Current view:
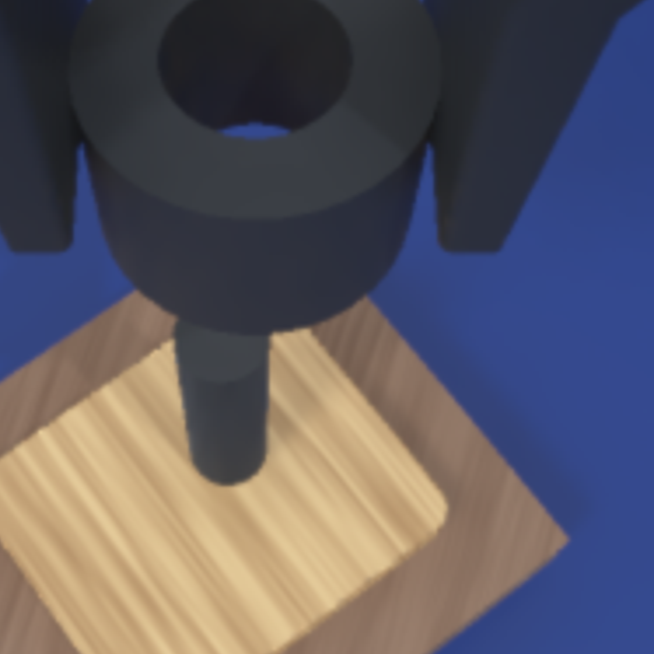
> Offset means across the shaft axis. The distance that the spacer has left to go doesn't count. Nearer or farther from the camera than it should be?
nearer
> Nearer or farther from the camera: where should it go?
farther
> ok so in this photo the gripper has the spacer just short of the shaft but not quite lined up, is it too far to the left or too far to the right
too far to the right
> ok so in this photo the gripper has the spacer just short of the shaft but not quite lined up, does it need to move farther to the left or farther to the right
farther to the left
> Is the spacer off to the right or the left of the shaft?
It's off to the right.
